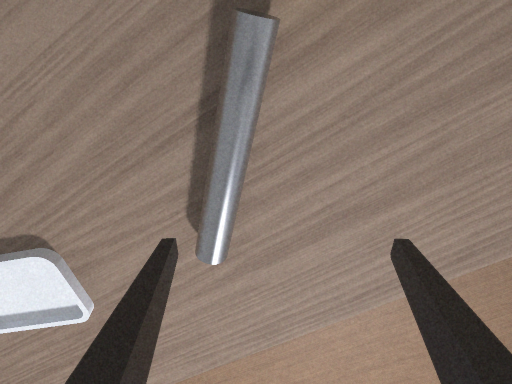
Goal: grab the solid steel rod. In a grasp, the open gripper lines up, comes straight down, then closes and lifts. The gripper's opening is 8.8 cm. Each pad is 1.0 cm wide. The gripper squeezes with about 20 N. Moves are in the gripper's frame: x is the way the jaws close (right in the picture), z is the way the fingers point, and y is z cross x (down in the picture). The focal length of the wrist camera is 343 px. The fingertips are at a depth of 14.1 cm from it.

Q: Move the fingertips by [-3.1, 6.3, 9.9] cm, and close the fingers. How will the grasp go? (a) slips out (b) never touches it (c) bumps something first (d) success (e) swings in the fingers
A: e

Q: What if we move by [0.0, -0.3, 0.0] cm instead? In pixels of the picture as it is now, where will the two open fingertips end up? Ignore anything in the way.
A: [176, 241] and [393, 242]

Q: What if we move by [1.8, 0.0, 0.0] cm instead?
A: [220, 246] and [436, 246]

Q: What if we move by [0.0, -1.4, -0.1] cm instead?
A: [172, 220] and [402, 220]

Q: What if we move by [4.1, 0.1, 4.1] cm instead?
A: [273, 194] and [447, 194]
